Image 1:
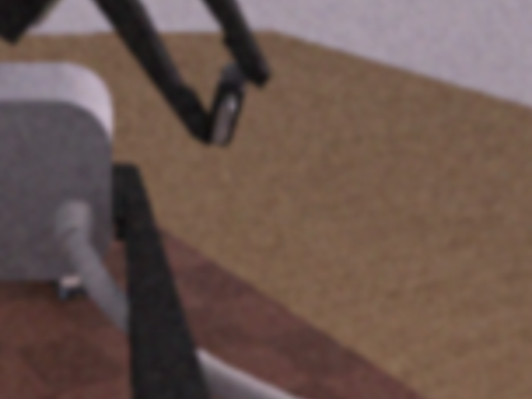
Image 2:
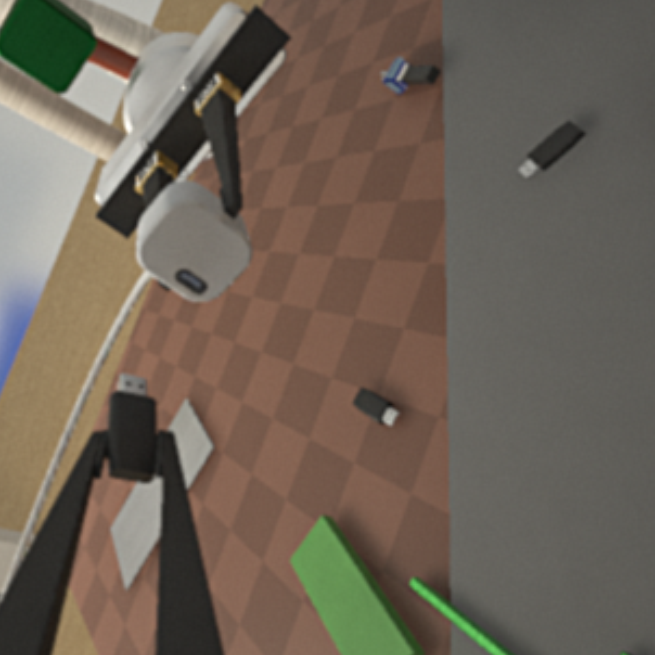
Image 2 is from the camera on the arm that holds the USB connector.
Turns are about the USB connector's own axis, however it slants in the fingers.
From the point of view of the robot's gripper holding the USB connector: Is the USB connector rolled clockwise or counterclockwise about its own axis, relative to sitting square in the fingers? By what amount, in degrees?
Clockwise, 23.8°
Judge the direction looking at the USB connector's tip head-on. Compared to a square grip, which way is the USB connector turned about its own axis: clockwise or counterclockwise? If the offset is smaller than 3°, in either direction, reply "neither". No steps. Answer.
Counterclockwise
